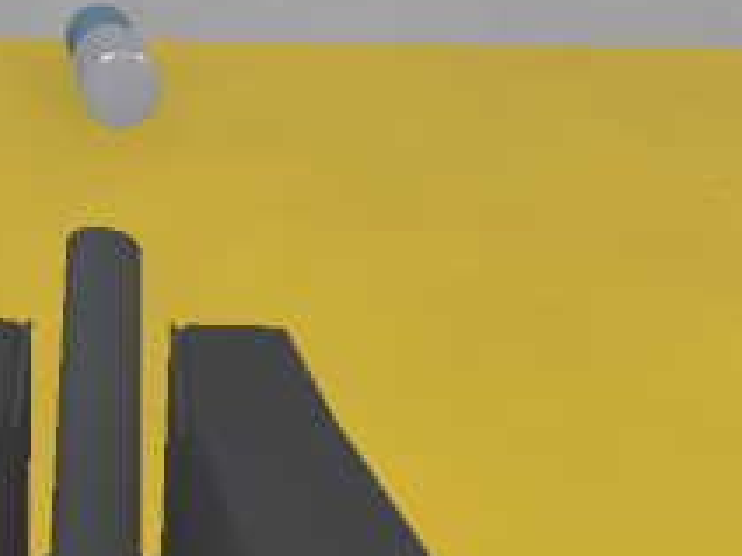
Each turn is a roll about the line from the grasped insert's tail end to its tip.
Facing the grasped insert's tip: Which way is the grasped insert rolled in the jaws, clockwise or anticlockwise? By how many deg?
12 degrees anticlockwise
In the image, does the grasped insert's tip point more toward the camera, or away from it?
away
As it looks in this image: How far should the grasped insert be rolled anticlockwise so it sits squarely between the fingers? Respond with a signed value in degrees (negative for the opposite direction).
12
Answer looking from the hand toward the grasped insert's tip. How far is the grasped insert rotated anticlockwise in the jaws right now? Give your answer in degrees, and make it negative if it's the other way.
-12
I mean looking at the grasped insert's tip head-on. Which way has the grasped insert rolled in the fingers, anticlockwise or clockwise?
anticlockwise
